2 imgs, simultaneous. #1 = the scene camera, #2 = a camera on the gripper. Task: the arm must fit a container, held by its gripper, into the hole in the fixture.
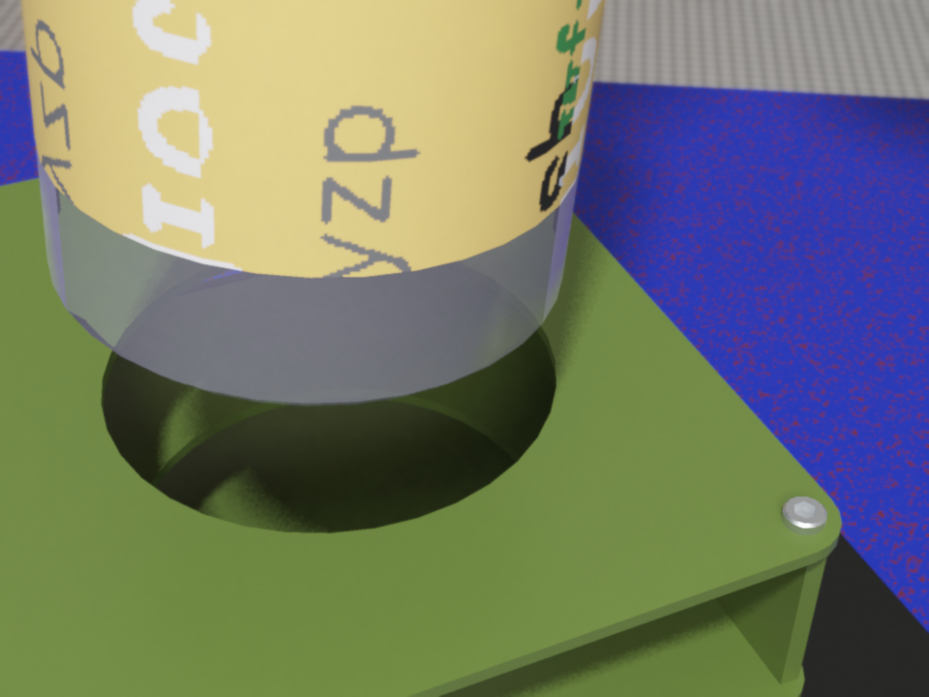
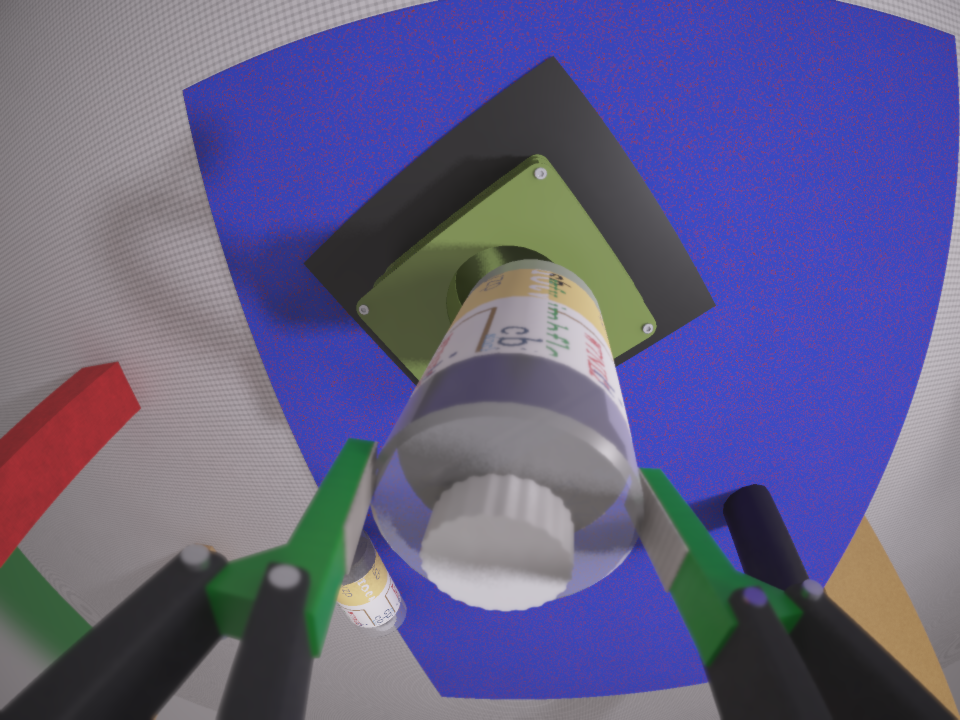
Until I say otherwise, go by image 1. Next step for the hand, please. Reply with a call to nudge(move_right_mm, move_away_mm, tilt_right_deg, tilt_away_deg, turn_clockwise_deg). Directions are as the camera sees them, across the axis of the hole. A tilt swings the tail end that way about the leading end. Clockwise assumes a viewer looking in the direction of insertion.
nudge(1.7, 11.4, -5, -1, 0)
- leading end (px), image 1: [310, 255]
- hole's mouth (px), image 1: [331, 369]
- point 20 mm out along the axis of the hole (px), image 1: [323, 256]
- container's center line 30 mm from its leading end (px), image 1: [316, 35]
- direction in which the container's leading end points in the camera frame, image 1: [-0.09, 0.80, 0.59]
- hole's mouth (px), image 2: [509, 307]
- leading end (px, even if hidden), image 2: [531, 327]
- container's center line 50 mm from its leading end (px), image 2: [524, 378]
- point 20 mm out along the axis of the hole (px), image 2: [507, 323]
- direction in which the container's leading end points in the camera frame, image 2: [0.15, -0.43, 0.89]
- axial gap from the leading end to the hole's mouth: 28 mm
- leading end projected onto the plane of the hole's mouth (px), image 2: [531, 303]
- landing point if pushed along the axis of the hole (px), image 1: [322, 422]
